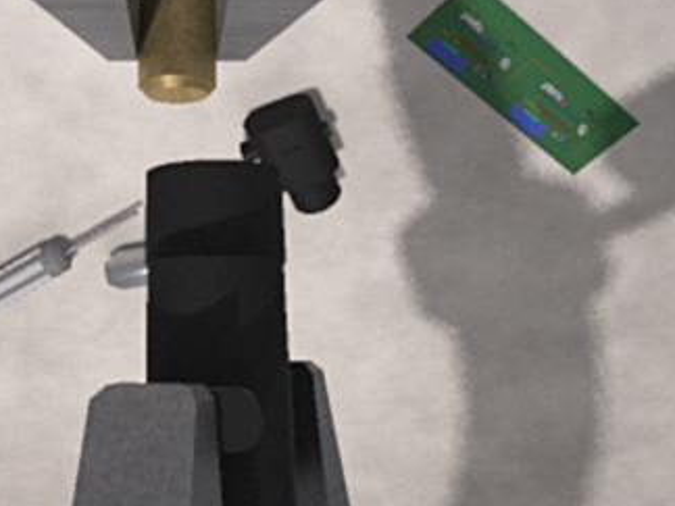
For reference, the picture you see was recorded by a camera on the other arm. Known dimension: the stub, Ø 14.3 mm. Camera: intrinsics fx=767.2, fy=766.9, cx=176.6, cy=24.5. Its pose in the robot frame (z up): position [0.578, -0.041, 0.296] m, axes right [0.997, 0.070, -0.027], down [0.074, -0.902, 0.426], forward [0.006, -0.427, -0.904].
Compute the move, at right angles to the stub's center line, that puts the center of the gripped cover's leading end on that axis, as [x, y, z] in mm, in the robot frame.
[-6.5, 1.2, 1.7]
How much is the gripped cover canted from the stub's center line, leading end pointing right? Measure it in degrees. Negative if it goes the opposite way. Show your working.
Leading end at [213, 172]
30 mm back along its center line: [217, 358]
If it were straight, that would be at [216, 358]
The difference has a component of 1.1 px right
At about 6.2 px/mm, that's 1.1 / 6.2 = 0.2 mm
Its back end leans asin(0.2 / 30) = 0° that way
Final answer: 0
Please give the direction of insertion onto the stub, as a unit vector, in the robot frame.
[-0.07, 0.69, -0.72]
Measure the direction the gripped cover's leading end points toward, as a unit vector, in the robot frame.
[-0.07, 0.68, -0.73]
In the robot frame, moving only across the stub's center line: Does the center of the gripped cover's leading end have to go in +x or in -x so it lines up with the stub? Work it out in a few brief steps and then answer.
Move right ≈ -6.4 mm, along [1.00, 0.09, -0.01]
Move away from the camera ≈ -2.4 mm, along [0.06, -0.72, -0.69]
x: -6.4 × 1.0 + -2.4 × 0.06 = -6.5 mm
Final answer: -x
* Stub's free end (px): [177, 95]
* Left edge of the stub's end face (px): [146, 95]
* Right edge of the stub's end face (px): [207, 95]
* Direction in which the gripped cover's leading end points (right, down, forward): [0.00, -0.93, 0.36]
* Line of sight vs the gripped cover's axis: 80°
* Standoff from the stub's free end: 13.3 mm
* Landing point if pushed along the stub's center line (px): [212, 99]
